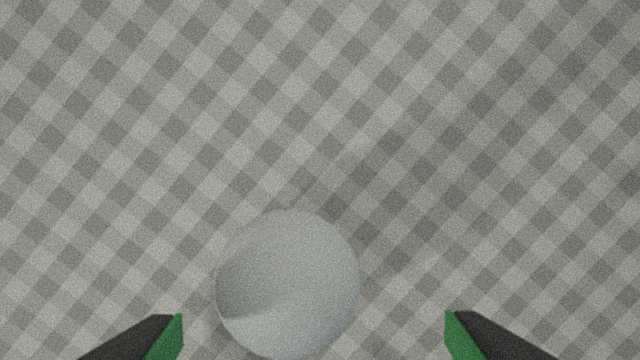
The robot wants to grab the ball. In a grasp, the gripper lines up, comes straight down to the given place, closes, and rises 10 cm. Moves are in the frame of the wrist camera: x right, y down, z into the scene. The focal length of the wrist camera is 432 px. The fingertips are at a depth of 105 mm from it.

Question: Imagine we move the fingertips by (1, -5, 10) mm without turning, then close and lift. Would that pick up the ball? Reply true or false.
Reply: true

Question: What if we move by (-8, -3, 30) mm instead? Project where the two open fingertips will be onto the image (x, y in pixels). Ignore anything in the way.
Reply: (189, 287) and (391, 285)

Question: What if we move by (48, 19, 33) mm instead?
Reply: (367, 354) and (563, 351)
